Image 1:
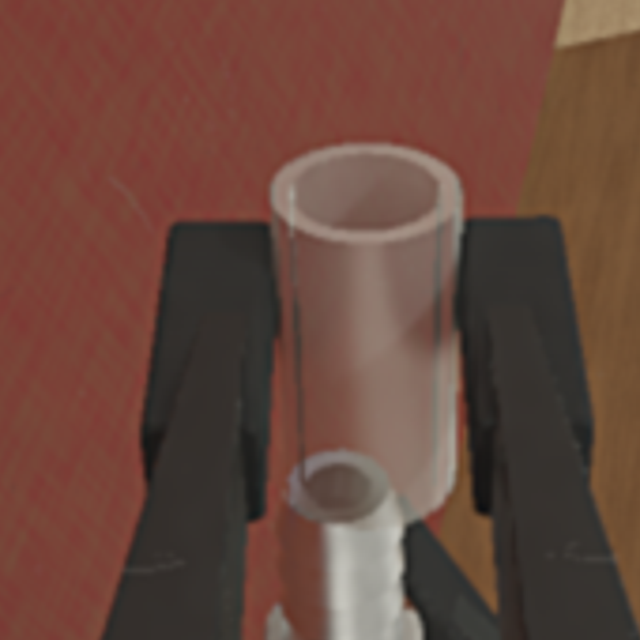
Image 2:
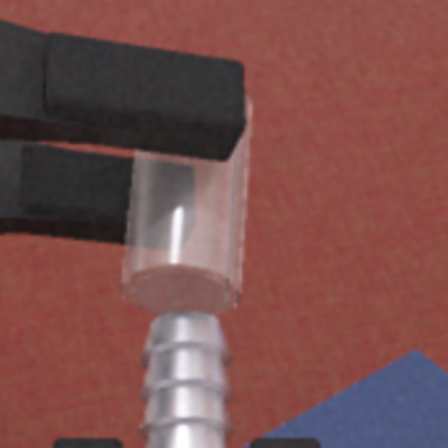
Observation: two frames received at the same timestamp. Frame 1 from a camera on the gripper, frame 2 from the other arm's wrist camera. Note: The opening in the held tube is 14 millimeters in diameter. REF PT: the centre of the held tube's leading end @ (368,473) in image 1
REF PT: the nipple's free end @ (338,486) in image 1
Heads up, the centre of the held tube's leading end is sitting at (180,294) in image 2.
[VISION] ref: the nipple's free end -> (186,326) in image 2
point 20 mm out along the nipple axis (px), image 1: (334,339)
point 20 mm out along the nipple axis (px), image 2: (186,210)
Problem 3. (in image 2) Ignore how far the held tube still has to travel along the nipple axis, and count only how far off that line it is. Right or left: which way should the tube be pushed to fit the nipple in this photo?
It should be pushed to the right.
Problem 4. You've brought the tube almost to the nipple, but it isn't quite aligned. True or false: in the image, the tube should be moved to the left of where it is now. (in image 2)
False
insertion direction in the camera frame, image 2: [0.00, 0.93, -0.37]
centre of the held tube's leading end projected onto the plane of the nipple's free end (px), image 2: (180,316)
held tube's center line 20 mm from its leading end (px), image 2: (190,179)
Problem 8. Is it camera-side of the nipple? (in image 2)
Yes.
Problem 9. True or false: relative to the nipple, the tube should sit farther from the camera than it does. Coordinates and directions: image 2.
True
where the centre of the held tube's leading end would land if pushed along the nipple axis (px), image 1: (369,497)
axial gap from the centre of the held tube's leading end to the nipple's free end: 3.5 mm
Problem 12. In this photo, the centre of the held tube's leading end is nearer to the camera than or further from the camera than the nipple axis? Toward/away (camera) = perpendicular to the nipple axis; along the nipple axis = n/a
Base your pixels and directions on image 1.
nearer
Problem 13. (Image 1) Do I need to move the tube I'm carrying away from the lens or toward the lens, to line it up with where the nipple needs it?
I need to move it away from the lens.
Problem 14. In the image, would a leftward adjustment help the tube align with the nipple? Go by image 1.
Yes
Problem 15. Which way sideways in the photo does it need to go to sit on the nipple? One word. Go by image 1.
left
